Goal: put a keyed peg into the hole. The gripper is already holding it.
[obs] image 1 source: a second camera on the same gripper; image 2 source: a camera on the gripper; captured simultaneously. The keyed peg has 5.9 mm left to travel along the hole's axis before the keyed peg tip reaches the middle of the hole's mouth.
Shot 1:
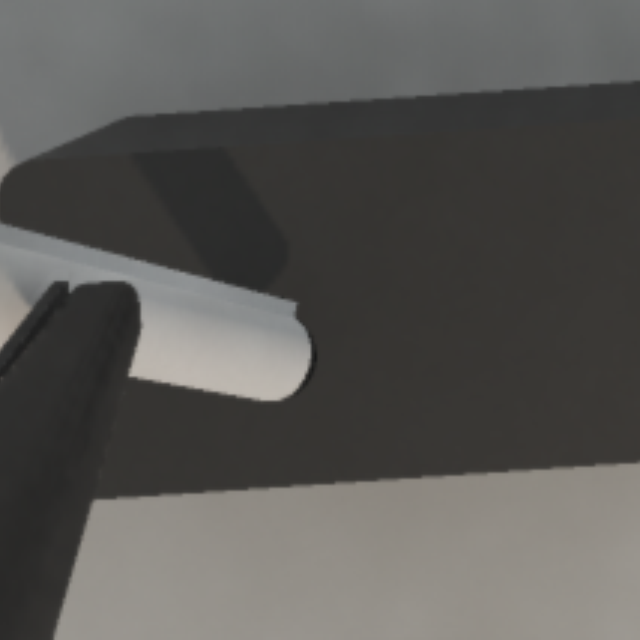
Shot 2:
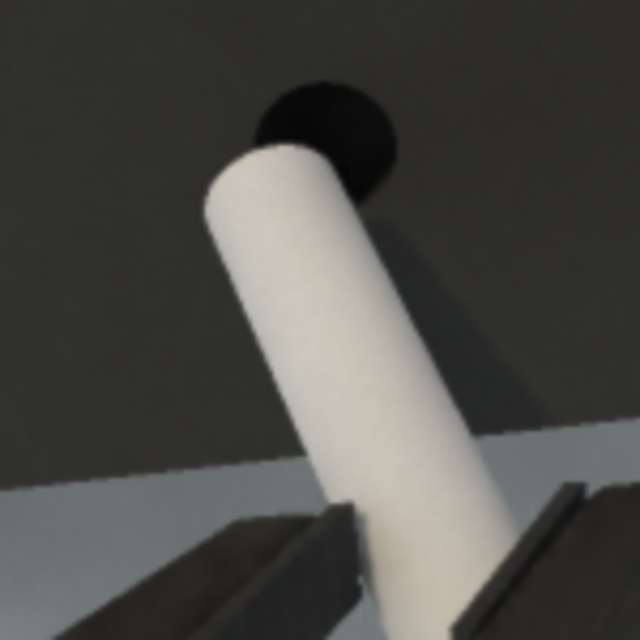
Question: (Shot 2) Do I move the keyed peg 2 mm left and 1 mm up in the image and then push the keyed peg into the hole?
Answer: No. That move goes the wrong way. Tilt the keyed peg's back end 25.1° left and 20.8° up in the image, pivoting on its tip. Twist it 9.0° counterclockwise, as seen from its back end. Move the keyed peg 2 mm right and 1 mm up in the image. Then slide it straight in.
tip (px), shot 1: (279, 358)
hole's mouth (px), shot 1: (271, 356)
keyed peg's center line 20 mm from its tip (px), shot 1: (136, 327)
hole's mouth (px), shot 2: (325, 148)
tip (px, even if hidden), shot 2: (270, 194)
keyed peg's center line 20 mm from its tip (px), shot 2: (362, 388)
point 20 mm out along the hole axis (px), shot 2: (242, 234)
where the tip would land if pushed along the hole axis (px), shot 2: (293, 170)
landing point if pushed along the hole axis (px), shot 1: (291, 341)
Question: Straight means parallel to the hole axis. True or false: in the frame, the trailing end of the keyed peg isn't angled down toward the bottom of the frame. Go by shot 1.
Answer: True
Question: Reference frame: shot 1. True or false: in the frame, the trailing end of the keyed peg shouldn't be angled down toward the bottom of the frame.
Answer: False
